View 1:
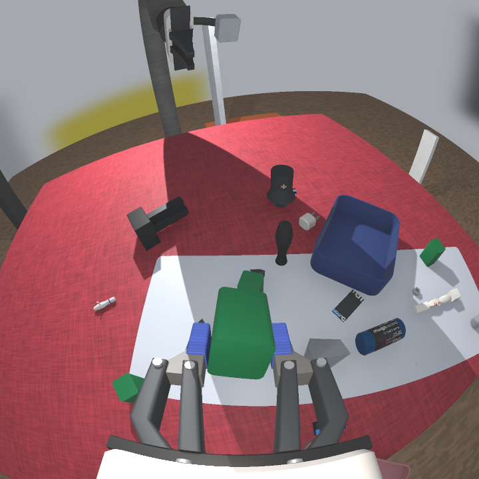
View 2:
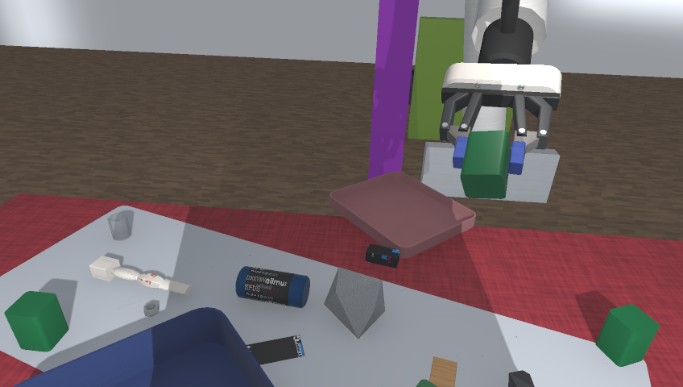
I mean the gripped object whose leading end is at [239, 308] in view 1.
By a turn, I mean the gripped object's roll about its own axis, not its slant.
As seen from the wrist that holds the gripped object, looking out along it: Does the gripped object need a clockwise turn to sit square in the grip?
no
